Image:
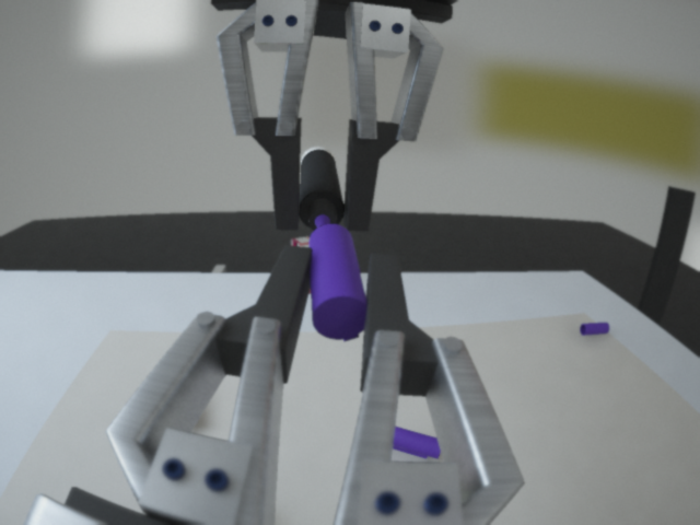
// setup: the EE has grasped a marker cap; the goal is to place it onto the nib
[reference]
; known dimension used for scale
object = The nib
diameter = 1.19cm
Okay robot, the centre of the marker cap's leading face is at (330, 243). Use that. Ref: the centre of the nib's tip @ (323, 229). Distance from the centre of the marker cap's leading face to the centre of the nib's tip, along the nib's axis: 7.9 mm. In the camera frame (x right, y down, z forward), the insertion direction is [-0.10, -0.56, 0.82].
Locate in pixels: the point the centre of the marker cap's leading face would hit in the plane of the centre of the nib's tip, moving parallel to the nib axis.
(329, 232)

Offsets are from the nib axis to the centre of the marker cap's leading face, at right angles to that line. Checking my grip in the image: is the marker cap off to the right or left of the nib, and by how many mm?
Right, 2 mm

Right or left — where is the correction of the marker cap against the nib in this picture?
Left

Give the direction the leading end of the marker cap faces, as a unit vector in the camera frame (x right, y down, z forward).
[-0.11, -0.54, 0.83]

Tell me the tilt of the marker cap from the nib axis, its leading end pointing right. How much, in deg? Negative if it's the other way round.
-1

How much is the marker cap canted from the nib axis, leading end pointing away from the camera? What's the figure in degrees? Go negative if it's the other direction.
1

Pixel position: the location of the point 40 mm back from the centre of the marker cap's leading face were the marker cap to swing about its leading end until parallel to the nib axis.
(339, 318)

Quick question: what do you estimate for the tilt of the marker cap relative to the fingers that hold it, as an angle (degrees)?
11°

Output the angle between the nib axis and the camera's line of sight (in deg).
29°
